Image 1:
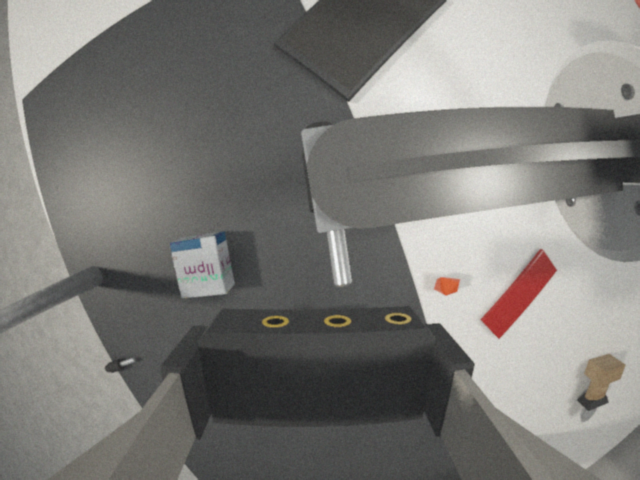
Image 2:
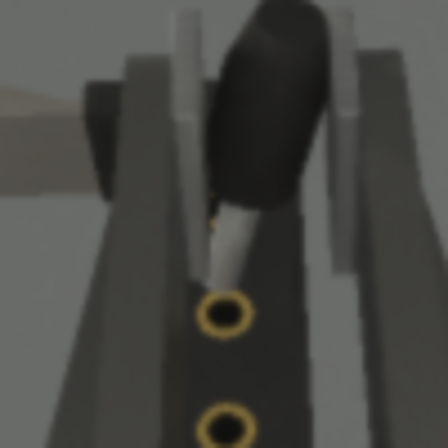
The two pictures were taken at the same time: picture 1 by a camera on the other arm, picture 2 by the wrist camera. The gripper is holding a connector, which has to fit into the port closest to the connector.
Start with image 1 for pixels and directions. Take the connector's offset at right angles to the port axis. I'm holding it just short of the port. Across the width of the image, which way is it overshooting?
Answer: To the right.

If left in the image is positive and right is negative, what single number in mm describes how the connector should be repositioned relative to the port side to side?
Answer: +1.2 mm

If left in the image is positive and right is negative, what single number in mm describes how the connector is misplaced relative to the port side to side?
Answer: -1.2 mm

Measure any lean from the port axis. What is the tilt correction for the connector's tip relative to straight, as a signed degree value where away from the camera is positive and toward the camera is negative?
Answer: +13°

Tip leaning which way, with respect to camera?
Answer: Toward the camera.

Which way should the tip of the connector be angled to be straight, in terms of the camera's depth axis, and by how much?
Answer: Away from the camera, 13°

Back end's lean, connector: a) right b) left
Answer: b
